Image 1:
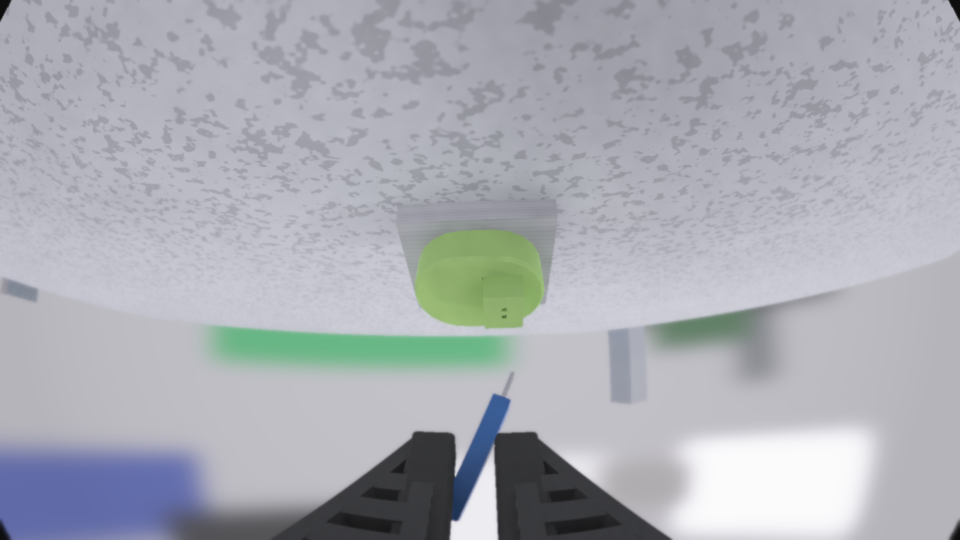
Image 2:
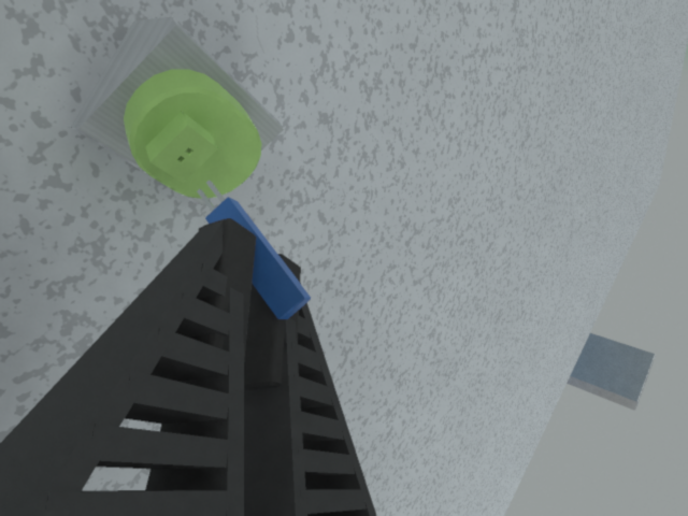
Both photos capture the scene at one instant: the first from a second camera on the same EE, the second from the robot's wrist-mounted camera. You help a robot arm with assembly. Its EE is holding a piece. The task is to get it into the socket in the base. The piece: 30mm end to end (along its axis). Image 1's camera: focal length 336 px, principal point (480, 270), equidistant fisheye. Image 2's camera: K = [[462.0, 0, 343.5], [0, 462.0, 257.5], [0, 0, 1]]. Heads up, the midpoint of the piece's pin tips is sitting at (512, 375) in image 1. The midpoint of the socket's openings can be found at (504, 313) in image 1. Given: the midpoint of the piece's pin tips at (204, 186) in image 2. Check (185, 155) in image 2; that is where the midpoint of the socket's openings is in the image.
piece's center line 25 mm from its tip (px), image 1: (461, 491)
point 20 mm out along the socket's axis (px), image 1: (508, 398)
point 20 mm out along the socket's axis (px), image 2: (208, 213)
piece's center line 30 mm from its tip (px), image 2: (294, 307)
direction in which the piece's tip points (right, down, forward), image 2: [-0.61, -0.75, 0.25]
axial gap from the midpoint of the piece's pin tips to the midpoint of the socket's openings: 14 mm
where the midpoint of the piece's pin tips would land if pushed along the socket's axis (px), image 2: (187, 146)
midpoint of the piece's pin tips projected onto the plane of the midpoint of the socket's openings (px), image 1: (508, 318)
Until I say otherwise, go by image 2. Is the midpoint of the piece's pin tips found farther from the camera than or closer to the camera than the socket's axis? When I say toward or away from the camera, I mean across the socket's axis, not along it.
closer
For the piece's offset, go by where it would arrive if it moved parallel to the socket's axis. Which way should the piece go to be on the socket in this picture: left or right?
left
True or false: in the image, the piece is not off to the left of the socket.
True
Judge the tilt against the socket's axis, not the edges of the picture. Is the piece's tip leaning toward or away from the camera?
It's leaning toward the camera.
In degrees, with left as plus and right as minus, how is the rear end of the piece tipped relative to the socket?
-12°
